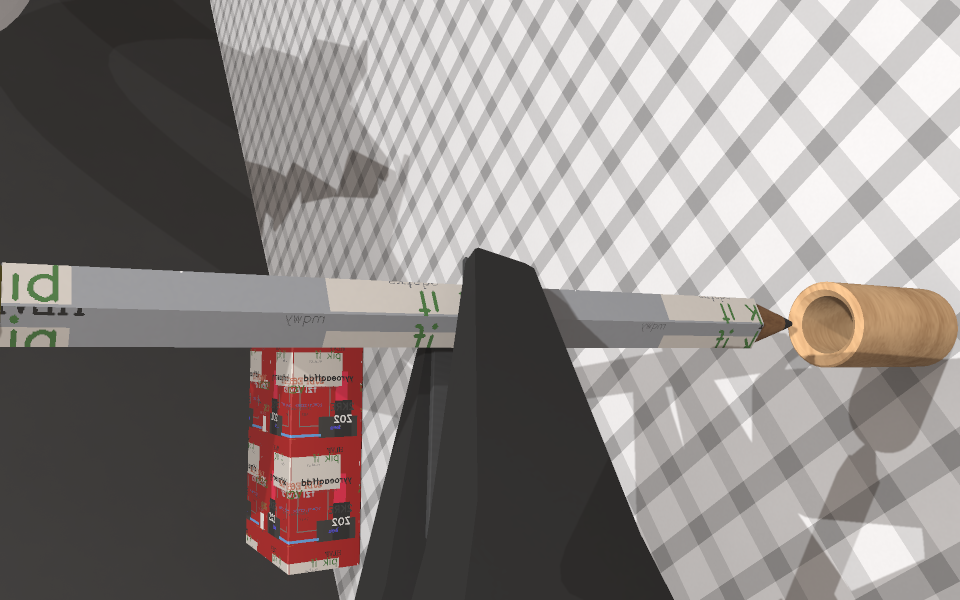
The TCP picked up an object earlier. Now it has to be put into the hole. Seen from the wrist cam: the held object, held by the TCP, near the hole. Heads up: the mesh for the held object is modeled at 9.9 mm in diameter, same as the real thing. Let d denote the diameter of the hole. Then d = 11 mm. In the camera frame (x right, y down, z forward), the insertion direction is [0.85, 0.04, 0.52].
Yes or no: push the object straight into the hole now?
Yes. It's lined up and straight, so guide it straight in.
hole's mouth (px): [822, 324]
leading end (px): [790, 323]
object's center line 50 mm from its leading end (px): [571, 318]
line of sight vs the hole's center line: 36°
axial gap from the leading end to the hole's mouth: 0.95 cm
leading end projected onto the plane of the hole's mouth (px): [823, 324]
